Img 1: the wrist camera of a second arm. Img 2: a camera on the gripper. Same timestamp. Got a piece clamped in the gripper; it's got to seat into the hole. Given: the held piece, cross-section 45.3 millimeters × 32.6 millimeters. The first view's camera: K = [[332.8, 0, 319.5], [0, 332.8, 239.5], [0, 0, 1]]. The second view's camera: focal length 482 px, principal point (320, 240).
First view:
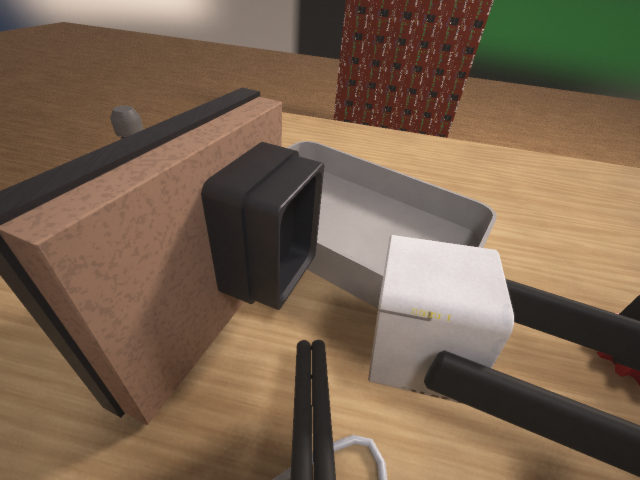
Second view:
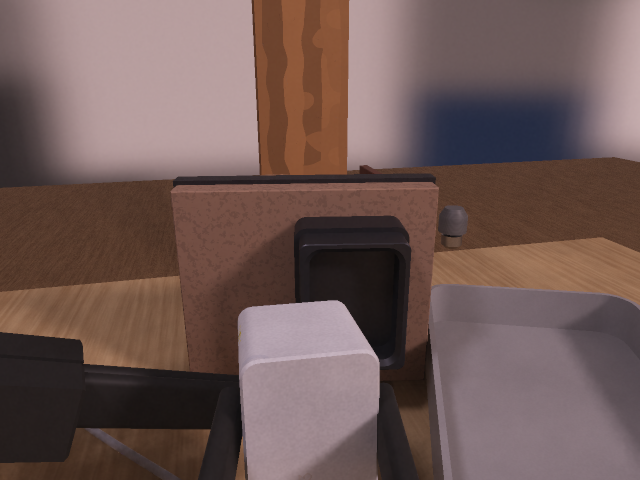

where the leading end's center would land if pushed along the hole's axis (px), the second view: (296, 311)
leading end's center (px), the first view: (378, 309)
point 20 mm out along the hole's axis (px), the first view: (345, 253)
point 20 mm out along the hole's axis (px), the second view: (360, 337)
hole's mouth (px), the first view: (301, 238)

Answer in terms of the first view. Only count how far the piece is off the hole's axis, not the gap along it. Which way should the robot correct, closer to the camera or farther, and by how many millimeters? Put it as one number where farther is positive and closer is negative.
+15.7 mm

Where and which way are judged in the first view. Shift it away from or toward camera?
Away
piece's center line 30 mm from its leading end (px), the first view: (470, 326)

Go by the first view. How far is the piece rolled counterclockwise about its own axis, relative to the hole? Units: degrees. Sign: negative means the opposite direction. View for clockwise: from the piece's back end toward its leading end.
0
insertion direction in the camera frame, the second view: [-0.04, -0.33, 0.94]
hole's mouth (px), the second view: (354, 310)
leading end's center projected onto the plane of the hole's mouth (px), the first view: (276, 271)
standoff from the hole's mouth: 40.3 mm
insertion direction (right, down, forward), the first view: [-0.92, -0.31, 0.25]
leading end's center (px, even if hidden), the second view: (295, 372)
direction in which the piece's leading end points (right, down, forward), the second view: [-0.18, -0.23, 0.96]

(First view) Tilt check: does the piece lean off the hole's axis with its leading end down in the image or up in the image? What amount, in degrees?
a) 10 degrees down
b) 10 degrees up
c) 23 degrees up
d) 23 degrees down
a
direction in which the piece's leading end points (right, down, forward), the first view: [-0.97, -0.15, 0.21]
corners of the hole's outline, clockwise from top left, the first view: (321, 172), (313, 254), (282, 301), (283, 214)

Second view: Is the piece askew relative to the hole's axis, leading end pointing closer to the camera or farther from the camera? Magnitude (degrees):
farther, 5 degrees

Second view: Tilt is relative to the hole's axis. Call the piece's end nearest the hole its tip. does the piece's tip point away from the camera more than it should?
yes
